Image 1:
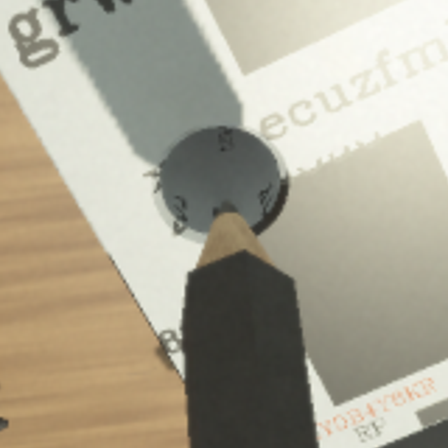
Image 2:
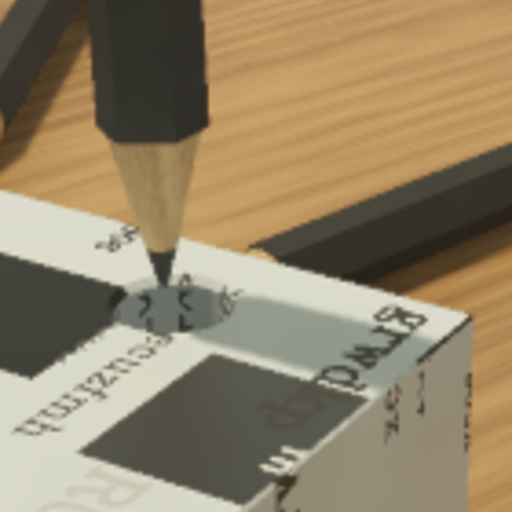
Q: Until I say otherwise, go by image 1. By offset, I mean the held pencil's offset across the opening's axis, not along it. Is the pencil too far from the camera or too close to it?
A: Too far from the camera, by 1.1 mm.
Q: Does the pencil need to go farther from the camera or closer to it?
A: Closer to the camera, by 1.1 mm.
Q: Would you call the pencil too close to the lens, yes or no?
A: No
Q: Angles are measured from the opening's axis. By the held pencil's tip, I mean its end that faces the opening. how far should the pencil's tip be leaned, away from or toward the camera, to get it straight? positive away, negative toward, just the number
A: +3°
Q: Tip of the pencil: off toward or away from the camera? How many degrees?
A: Toward, 3°
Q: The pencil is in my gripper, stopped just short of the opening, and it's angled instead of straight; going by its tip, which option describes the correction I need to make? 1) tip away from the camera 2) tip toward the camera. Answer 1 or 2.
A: 1
